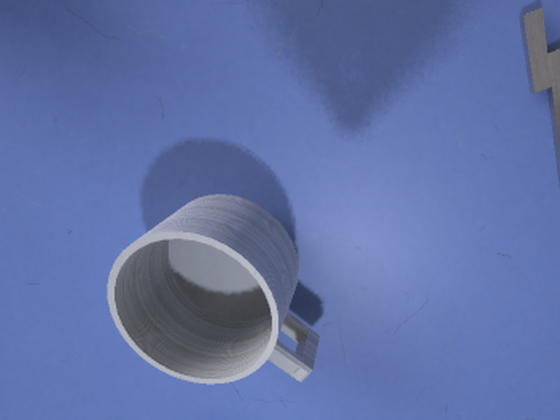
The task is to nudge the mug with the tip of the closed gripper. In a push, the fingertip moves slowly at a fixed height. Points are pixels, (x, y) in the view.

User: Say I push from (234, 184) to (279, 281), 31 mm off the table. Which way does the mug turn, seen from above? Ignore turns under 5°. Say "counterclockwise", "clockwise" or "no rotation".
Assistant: clockwise
